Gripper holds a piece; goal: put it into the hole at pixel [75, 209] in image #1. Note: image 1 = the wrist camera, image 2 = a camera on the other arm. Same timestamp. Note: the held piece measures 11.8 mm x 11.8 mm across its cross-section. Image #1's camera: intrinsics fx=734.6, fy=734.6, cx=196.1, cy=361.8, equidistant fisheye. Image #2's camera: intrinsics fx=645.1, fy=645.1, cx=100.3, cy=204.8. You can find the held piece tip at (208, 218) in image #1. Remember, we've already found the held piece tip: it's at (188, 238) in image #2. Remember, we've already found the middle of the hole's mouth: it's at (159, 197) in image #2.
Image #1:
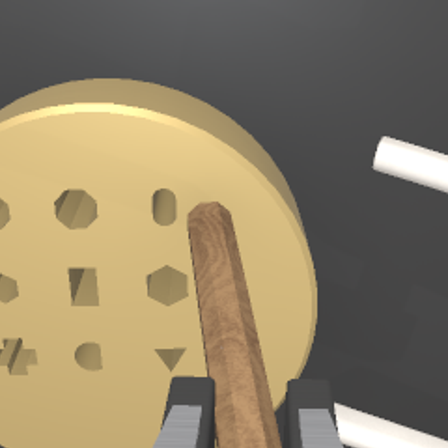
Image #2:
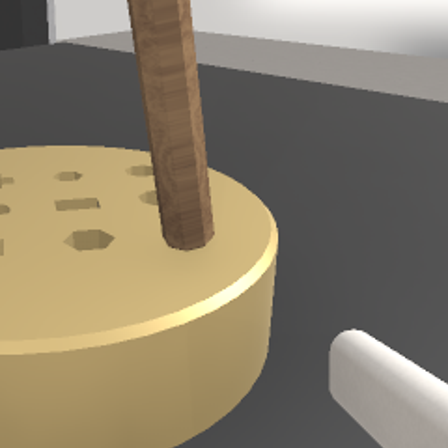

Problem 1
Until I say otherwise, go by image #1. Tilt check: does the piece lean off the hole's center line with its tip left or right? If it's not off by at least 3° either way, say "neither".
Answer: Left
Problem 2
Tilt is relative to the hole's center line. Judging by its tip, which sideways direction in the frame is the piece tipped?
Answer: Left
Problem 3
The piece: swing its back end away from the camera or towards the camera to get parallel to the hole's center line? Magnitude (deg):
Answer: Towards, 8°
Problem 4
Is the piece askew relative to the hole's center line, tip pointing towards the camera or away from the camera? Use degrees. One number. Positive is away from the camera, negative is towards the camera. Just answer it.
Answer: -8
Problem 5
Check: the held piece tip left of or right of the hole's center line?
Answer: Right
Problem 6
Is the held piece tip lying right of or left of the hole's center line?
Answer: Right
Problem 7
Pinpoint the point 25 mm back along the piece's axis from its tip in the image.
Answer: (218, 272)
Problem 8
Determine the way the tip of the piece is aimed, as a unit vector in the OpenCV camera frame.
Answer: [-0.08, -0.69, 0.72]
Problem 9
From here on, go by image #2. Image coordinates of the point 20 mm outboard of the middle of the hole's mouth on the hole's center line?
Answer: (160, 133)
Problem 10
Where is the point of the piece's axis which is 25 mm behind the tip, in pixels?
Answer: (177, 147)
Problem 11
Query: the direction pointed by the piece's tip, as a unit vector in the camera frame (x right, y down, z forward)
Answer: [0.17, 0.86, 0.49]
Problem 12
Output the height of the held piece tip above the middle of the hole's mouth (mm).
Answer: 4 mm
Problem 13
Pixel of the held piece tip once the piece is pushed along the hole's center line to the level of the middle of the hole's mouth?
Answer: (188, 252)
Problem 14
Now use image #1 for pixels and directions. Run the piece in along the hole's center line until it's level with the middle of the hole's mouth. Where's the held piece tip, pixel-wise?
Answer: (208, 213)
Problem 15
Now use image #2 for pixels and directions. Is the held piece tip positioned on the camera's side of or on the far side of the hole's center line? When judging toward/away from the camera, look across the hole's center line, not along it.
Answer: Camera's side
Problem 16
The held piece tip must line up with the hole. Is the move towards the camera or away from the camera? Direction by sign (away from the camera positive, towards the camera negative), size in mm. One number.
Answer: 37
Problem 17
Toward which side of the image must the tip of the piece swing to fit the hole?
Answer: Left
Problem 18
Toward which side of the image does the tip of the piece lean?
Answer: Right
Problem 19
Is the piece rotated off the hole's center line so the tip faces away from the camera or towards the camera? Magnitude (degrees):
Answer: Away, 8°
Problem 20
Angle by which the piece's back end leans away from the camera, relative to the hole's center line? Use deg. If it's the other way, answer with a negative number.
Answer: -8
